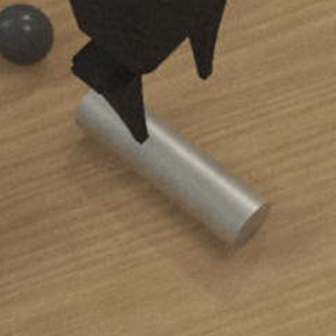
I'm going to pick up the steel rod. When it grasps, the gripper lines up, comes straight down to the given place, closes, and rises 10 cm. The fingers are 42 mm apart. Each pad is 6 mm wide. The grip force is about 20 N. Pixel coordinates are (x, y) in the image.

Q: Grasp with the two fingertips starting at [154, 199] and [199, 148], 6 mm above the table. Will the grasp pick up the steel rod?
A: Yes
